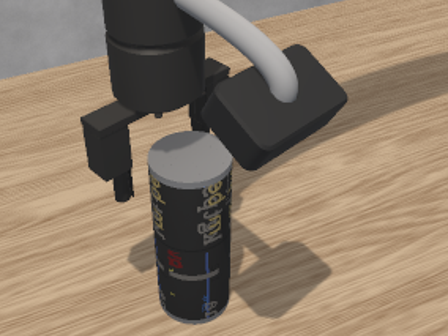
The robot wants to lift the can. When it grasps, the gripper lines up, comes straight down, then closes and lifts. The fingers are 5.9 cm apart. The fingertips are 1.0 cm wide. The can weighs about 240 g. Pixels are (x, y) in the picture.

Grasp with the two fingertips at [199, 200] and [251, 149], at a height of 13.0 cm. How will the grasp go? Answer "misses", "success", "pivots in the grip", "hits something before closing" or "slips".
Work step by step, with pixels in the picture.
Way in: clear.
The fingers overlap it by 0.4 cm from their tips.
They meet a corner or a slope.
That's too steep for friction to hold.
Answer: slips
